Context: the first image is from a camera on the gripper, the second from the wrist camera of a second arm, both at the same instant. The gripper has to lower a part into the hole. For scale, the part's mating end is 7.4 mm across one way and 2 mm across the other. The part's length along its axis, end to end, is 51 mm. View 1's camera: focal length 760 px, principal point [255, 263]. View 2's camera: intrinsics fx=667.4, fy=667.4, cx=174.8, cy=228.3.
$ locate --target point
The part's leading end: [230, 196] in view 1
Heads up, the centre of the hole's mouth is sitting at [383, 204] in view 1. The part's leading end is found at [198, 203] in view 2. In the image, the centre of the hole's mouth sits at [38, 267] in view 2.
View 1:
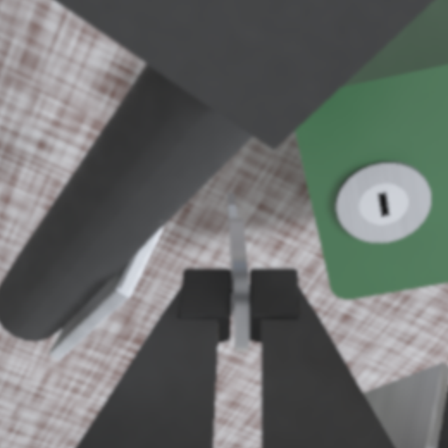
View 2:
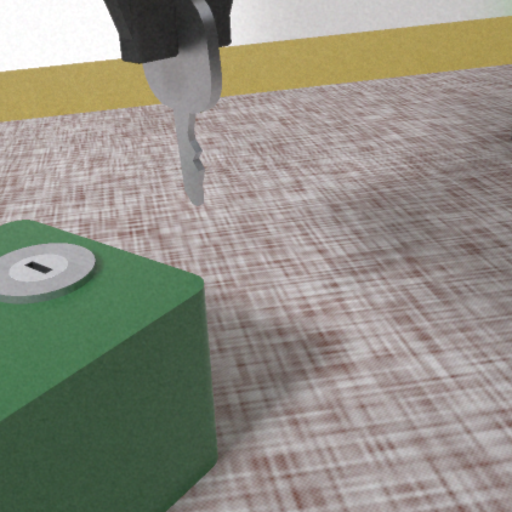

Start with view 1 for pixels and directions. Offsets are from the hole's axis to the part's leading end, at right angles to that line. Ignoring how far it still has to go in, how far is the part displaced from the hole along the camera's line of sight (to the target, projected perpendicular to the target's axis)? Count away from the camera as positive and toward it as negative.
-10.7 mm
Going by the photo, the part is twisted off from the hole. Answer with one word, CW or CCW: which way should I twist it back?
CCW
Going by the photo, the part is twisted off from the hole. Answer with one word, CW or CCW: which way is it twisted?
CW
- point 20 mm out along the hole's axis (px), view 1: [394, 247]
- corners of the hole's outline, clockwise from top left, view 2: [23, 265], [32, 261], [53, 269], [45, 274]
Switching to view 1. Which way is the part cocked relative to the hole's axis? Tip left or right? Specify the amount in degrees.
left, 4°
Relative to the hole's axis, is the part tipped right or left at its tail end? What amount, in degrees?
right, 4°
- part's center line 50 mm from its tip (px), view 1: [241, 319]
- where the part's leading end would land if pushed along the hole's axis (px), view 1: [231, 187]
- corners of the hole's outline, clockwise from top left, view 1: [377, 193], [386, 191], [390, 215], [381, 217]
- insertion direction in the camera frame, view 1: [0.00, -0.61, 0.79]
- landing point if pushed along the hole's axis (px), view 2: [199, 220]
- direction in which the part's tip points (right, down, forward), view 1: [-0.07, -0.59, 0.80]
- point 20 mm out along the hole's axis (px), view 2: [22, 184]
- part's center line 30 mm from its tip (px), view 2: [182, 85]
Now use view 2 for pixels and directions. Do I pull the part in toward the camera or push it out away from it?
Pull it in toward the camera, 14.8 mm.
